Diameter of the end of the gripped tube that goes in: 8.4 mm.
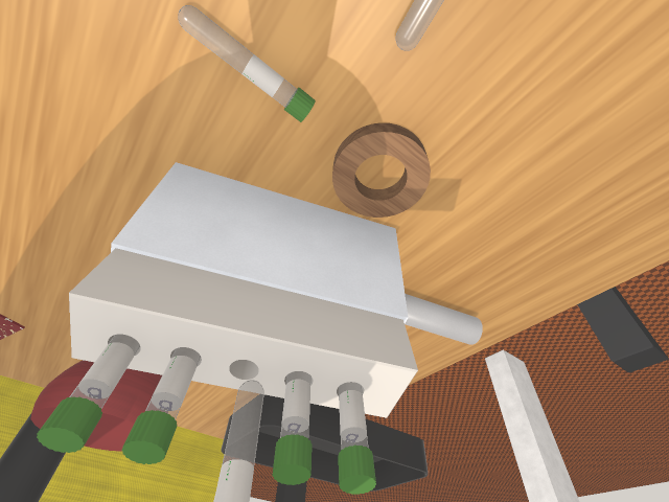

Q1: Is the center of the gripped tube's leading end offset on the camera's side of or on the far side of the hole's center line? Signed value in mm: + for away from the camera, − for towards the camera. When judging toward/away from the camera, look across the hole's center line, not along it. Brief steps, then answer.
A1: Tip at x=252, y=383, hole at x=244, y=369
Gap along the axis ≈ 3.7 mm
Pushed straight in, it lands at x=254, y=374
Its miss has a component of 2.7 px away from the camera
Scale that way ≈ 2.01 px/mm
Offset = 2.7 / 2.01 = 1.3 mm
Answer: 1.3
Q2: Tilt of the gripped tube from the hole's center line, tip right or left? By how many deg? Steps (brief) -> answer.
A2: Tip at x=252, y=383
30 mm back along its center line: x=235, y=481
If it were straight, that would be at x=231, y=481
The difference has a component of 3.4 px right
At about 3.93 px/mm, that's 3.4 / 3.93 = 0.9 mm
Its back end leans asin(0.9 / 30) = 2° that way, so its tip points left
Answer: Left, 2 degrees
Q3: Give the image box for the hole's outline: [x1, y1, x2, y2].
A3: [229, 359, 258, 379]
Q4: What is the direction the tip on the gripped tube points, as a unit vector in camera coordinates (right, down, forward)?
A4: [-0.06, -0.49, 0.87]
